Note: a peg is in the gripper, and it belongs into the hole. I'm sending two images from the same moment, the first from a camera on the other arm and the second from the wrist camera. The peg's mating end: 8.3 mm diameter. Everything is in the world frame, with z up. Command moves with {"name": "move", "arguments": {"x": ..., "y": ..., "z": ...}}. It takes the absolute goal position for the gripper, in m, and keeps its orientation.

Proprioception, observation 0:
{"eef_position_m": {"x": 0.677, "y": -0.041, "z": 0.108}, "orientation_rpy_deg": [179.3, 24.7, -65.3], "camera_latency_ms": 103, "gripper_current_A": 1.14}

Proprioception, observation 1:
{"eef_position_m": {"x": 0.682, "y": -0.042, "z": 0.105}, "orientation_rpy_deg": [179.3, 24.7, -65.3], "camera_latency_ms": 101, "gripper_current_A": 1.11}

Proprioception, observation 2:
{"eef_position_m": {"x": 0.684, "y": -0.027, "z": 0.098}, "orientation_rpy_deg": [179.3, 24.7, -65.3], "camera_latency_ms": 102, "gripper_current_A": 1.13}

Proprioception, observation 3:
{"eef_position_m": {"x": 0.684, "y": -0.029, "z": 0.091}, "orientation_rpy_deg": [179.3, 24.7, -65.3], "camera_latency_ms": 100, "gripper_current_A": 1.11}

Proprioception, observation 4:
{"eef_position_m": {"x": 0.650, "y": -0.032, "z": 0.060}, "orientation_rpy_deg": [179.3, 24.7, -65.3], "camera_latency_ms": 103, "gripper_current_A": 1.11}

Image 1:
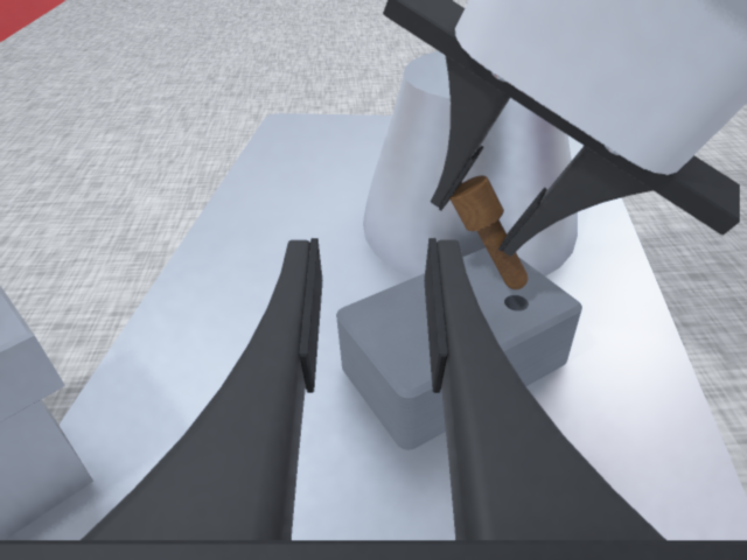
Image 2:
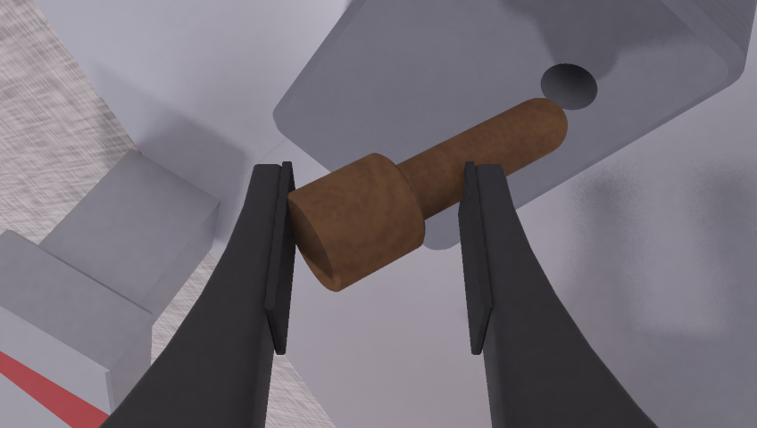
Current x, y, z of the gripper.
{"x": 0.650, "y": -0.032, "z": 0.060}

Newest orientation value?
[179.3, 24.7, -65.3]
